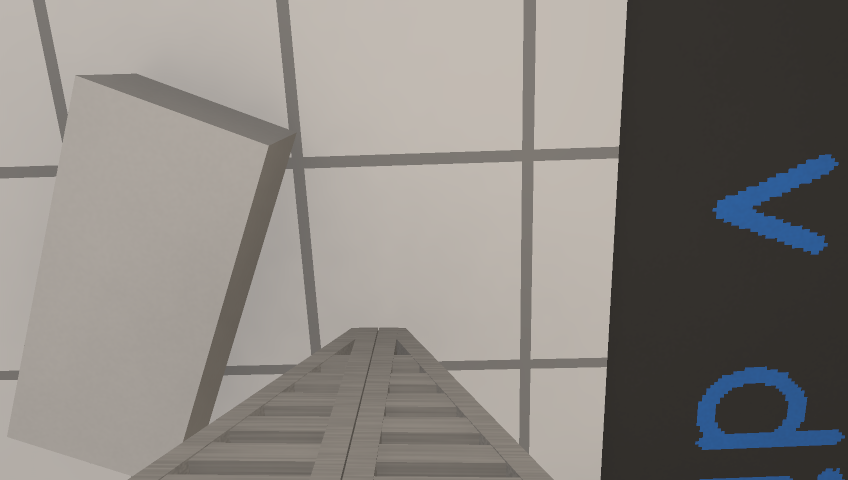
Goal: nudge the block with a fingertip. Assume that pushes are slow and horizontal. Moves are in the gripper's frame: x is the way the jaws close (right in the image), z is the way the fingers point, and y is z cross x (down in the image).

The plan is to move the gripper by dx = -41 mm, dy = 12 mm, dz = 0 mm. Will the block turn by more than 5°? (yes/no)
yes

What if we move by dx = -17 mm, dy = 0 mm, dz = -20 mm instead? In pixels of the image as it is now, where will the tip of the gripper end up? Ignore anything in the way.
[243, 435]
